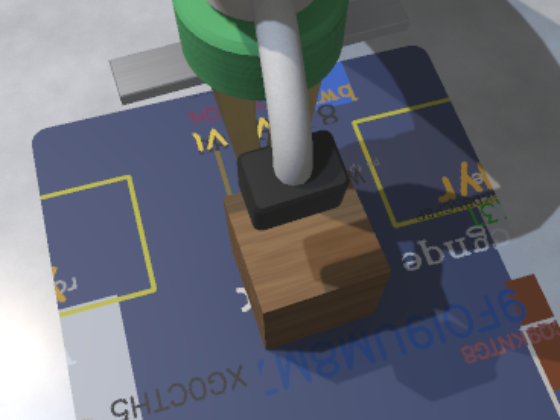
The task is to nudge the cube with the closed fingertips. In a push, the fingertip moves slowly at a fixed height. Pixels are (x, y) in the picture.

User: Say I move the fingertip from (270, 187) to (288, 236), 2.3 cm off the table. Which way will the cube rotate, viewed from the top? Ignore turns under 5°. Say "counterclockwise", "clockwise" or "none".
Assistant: none
